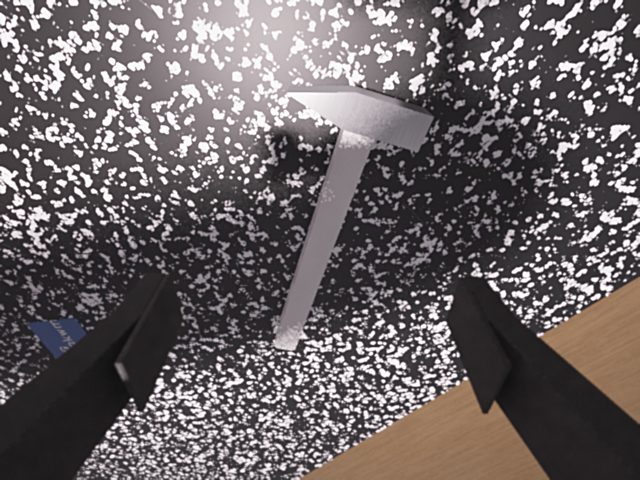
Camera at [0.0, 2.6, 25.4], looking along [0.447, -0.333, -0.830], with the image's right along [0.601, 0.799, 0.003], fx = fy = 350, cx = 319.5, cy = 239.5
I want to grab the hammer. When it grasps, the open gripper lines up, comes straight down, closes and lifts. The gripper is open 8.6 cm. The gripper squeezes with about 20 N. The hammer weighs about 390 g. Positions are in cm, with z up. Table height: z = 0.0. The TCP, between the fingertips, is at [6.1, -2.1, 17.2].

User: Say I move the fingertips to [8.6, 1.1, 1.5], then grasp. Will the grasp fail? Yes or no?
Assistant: No

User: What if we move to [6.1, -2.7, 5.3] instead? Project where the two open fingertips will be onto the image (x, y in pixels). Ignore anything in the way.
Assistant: [237, 164] and [380, 166]

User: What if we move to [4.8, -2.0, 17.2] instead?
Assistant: [147, 270] and [437, 273]

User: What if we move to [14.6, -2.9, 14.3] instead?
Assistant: [319, 364] and [491, 365]

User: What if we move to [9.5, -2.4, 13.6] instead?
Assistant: [260, 289] and [452, 291]

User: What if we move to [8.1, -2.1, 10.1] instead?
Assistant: [255, 223] and [424, 225]

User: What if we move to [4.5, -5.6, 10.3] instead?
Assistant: [153, 211] and [328, 213]

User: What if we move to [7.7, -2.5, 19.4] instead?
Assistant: [190, 388] and [488, 390]

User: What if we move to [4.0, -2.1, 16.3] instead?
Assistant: [136, 237] and [413, 240]
